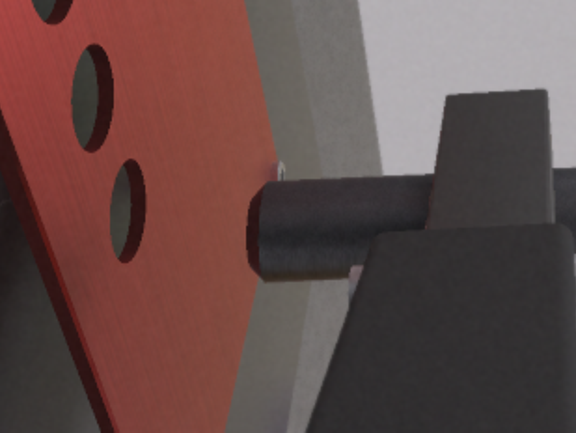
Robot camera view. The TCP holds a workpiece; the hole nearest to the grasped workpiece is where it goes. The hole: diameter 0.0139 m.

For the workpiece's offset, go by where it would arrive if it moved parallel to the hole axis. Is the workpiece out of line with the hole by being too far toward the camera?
Yes
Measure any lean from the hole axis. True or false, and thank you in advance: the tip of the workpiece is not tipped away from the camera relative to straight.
True
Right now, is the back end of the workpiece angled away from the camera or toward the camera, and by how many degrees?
Away from the camera, 3 degrees
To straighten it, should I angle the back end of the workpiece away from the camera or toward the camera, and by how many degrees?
Toward the camera, 3 degrees
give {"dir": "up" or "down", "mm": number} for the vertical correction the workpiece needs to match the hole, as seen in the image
{"dir": "up", "mm": 4}
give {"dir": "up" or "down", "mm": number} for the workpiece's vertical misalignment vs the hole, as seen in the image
{"dir": "down", "mm": 4}
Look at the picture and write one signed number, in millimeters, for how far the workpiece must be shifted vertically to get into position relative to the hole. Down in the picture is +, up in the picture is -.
-4 mm
